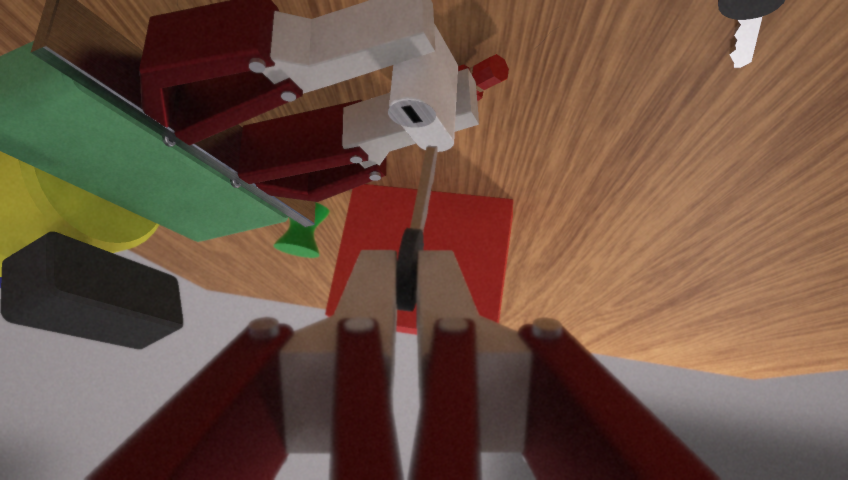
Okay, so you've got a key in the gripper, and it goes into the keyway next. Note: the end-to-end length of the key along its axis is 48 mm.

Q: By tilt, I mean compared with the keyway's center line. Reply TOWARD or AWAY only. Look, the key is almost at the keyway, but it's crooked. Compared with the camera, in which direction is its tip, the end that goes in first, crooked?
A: AWAY
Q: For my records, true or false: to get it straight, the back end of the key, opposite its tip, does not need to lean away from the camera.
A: False
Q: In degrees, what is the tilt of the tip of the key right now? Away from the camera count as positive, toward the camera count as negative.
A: +10.0°
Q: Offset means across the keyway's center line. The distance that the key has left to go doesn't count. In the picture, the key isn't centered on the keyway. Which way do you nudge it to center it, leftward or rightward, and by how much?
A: Leftward, 6.8 mm
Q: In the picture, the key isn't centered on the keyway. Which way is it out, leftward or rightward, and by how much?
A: Rightward, 6.8 mm
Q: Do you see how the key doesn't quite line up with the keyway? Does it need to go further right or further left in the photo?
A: It needs to go further left.
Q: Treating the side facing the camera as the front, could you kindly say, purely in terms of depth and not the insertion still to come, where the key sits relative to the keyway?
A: In front of it
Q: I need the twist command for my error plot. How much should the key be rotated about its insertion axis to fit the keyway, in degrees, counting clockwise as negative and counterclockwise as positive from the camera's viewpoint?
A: 19.2°
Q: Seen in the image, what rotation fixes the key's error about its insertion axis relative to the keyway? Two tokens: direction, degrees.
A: anticlockwise 19.2
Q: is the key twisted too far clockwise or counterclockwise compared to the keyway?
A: clockwise
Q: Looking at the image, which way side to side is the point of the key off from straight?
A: Right
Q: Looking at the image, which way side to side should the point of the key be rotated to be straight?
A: Left
